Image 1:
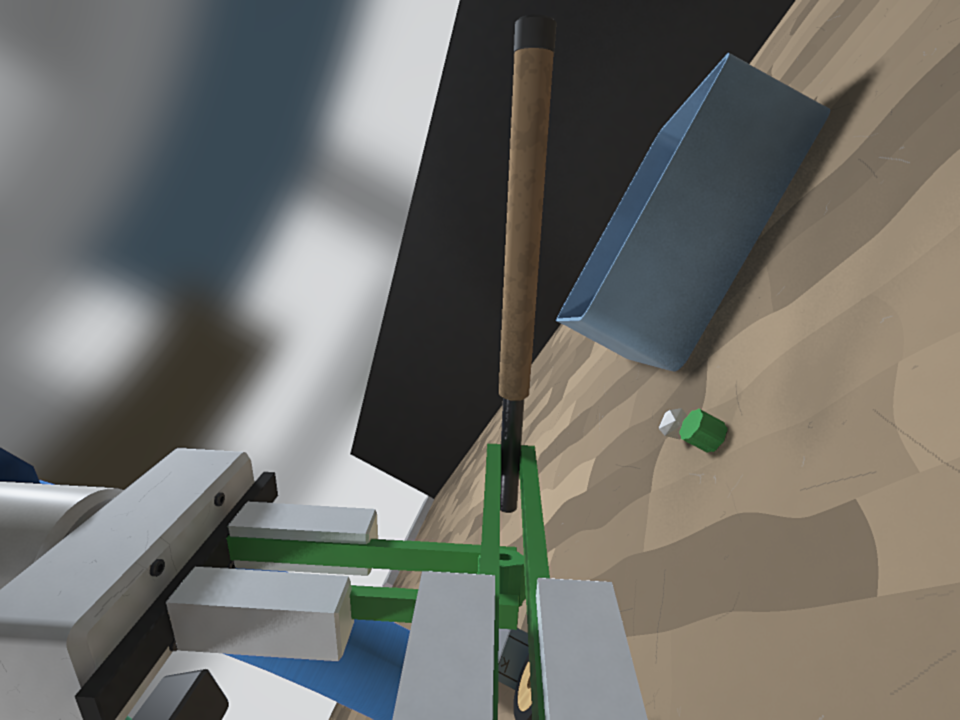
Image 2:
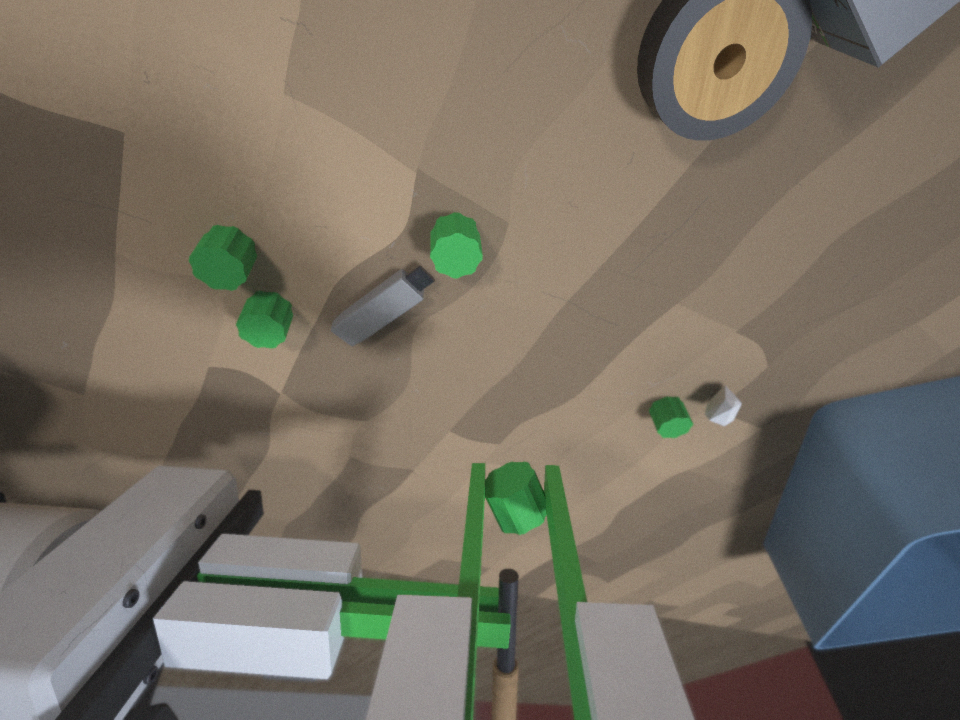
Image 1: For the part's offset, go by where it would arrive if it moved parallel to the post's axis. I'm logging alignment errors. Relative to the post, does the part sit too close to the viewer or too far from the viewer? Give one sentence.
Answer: It sits too far from the viewer.
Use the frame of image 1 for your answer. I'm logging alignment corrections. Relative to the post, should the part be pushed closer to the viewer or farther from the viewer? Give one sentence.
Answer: It should be pushed closer to the viewer.
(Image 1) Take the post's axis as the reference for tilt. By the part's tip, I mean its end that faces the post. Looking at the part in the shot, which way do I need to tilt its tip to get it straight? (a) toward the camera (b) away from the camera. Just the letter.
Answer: a
